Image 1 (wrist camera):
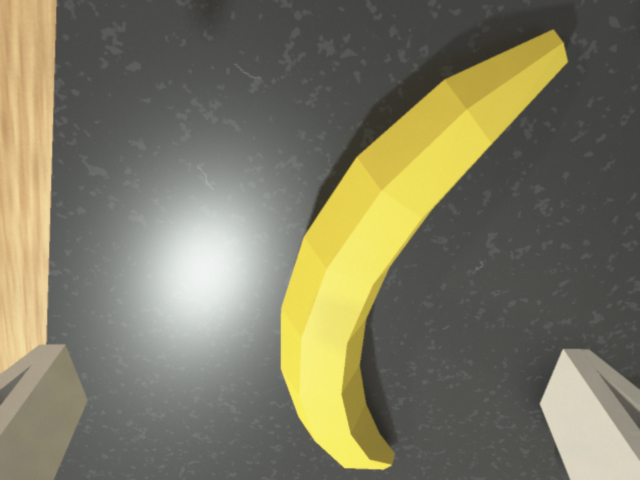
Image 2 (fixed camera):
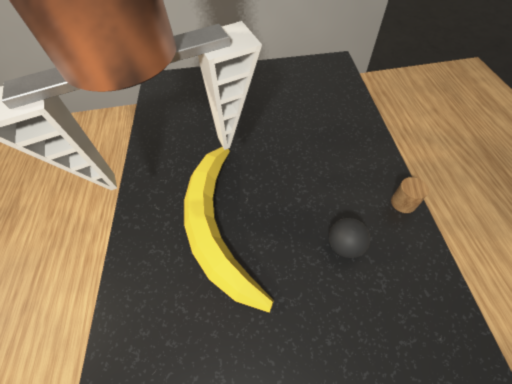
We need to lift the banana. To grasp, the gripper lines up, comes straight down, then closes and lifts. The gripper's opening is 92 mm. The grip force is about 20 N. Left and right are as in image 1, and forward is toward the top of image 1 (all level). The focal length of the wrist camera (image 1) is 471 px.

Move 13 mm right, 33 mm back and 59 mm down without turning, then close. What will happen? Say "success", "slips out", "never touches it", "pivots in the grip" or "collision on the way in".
success
